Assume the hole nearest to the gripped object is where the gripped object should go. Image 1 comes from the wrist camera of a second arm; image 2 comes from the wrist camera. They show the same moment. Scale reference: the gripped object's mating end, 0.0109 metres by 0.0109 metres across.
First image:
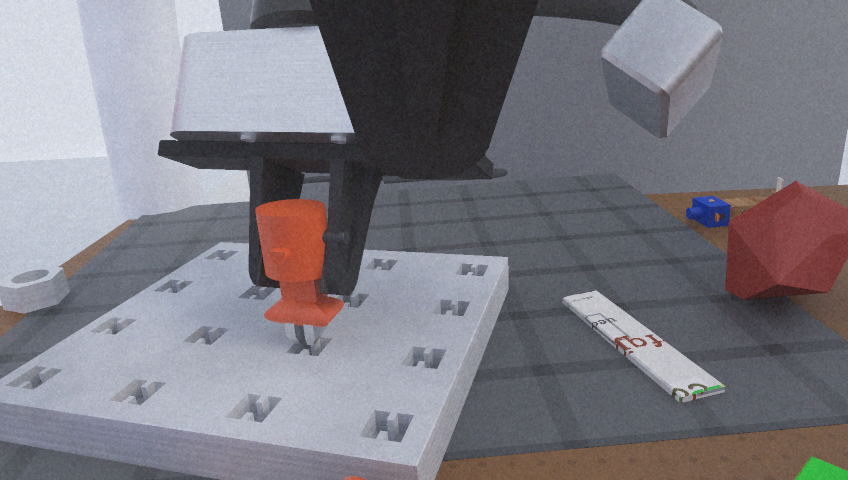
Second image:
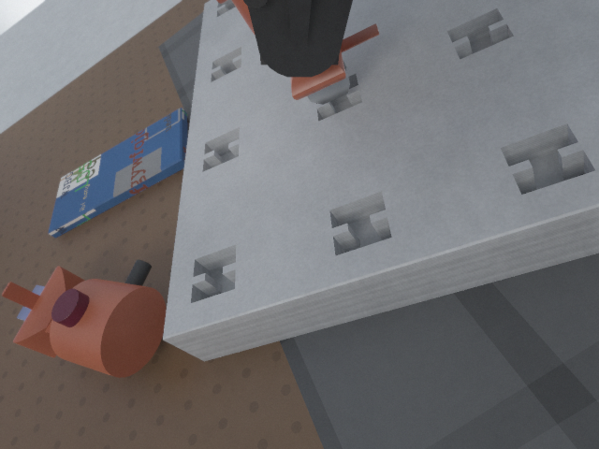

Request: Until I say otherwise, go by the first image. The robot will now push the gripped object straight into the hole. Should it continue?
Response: Yes. It's lined up and straight, so guide it straight in.

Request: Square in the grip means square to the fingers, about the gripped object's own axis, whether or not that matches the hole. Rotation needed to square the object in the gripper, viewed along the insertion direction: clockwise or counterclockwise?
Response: Clockwise

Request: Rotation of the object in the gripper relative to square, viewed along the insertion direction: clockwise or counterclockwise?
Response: Counterclockwise
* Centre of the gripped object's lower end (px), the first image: [308, 339]
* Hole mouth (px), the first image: [309, 345]
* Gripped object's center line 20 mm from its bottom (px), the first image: [301, 288]
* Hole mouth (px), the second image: [337, 97]
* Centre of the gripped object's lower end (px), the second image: [333, 90]
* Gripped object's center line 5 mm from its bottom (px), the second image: [326, 76]
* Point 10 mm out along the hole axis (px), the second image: [321, 68]
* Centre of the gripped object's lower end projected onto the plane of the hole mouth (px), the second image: [337, 97]
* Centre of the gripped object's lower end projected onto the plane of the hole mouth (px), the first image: [309, 345]
